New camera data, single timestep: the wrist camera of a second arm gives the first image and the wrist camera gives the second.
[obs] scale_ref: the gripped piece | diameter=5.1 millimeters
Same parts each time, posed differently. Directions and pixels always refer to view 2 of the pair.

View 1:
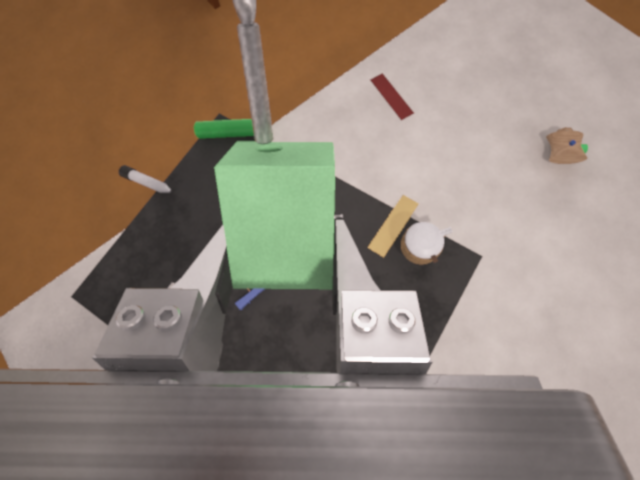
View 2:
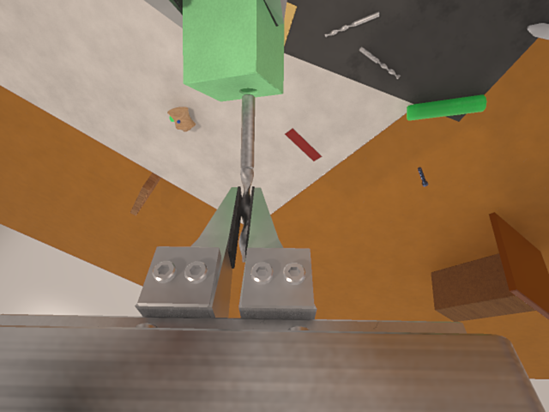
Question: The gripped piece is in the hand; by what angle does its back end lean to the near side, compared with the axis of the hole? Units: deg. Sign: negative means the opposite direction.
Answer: +7

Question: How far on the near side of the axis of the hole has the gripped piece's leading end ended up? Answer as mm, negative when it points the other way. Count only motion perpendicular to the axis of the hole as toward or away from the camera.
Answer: +2

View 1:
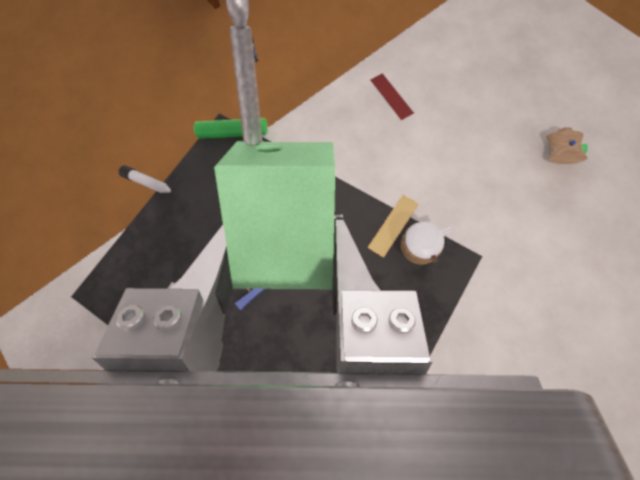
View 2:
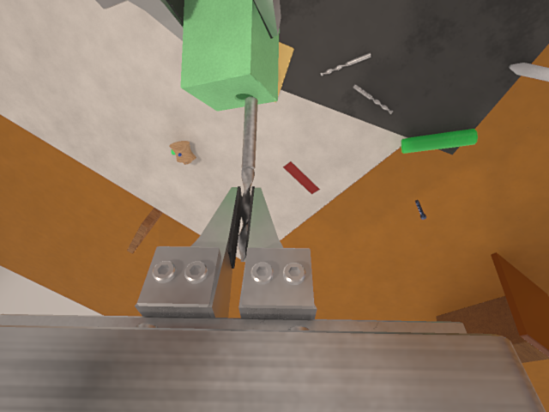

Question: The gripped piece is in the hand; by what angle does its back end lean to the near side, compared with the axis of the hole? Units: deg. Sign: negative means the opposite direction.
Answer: +3

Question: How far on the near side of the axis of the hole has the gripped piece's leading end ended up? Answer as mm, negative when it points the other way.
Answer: +3

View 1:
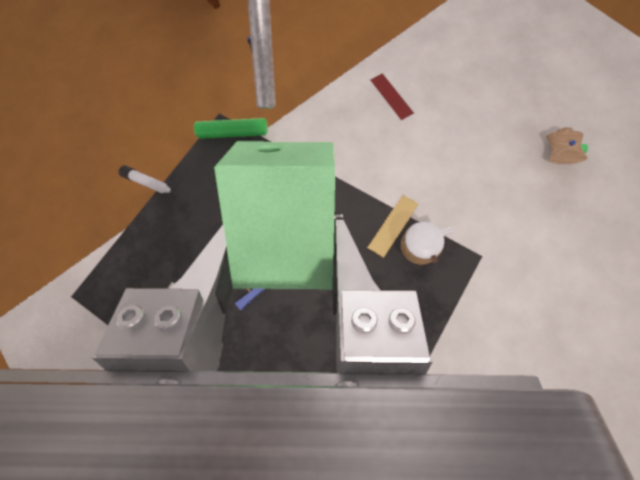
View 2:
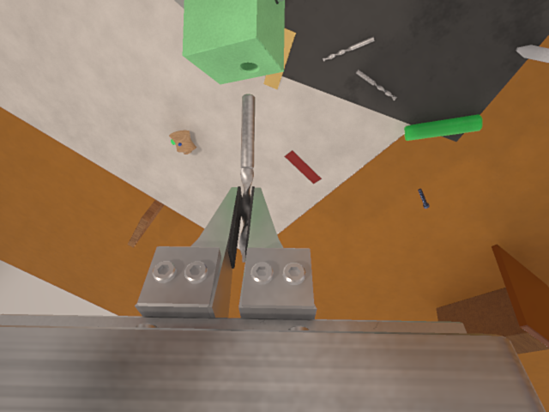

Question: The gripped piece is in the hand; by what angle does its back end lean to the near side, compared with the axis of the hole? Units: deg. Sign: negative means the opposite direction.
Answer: 0

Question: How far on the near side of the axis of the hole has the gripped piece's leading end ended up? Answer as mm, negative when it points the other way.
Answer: 0

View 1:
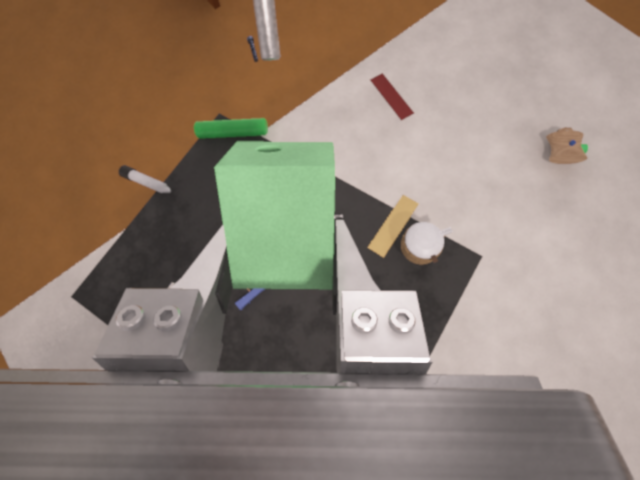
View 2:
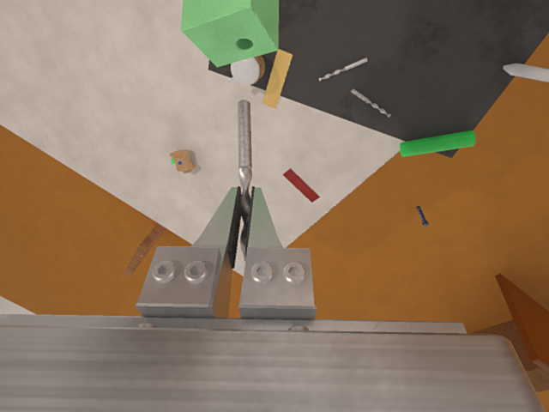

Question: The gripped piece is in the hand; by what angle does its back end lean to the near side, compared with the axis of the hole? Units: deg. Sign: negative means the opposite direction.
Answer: +3

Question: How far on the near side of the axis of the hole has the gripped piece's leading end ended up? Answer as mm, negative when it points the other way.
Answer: -4

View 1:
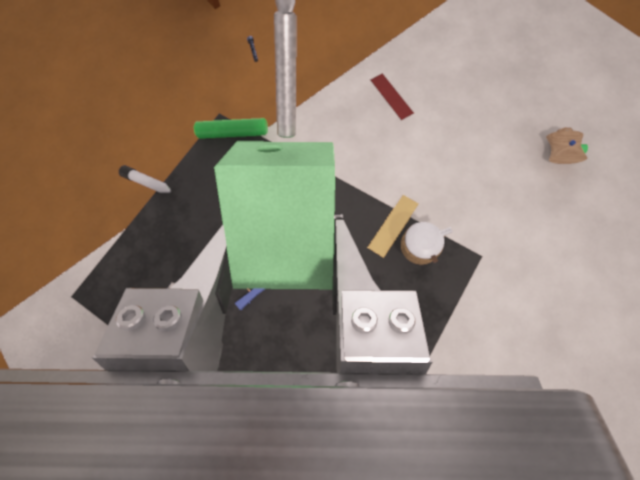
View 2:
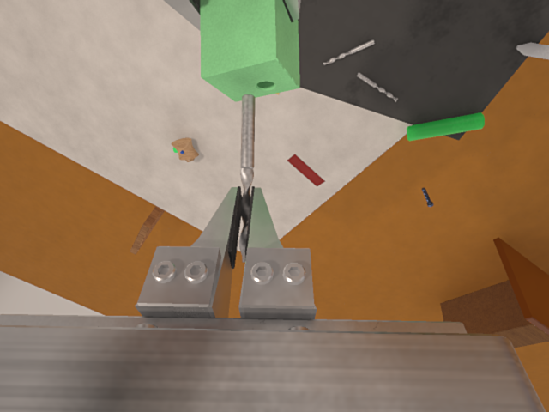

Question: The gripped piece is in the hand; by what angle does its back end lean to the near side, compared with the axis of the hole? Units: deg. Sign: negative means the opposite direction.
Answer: 0

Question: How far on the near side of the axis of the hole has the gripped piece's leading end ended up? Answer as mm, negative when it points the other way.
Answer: +1
